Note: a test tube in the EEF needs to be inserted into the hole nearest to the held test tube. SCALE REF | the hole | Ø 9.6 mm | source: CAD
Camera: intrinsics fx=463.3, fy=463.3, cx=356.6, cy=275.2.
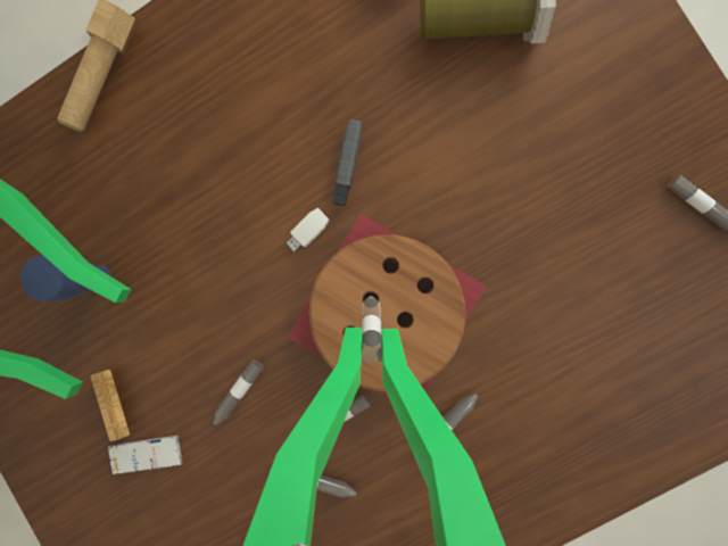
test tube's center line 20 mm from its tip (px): (371, 318)
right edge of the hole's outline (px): (378, 299)
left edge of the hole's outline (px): (362, 299)
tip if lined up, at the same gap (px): (369, 298)
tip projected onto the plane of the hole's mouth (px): (372, 299)
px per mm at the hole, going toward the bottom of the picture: 1.7
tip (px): (371, 298)
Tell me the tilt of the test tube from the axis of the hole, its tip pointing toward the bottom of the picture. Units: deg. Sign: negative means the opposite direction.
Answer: -29
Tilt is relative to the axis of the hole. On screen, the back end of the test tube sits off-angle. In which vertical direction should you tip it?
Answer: Up
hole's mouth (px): (370, 299)
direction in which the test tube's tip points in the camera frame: [0.02, -0.43, 0.90]
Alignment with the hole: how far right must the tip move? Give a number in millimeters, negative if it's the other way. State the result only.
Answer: -1
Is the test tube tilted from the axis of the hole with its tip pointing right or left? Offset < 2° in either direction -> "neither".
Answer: neither
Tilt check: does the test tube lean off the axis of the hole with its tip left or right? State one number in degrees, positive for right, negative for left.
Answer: -1
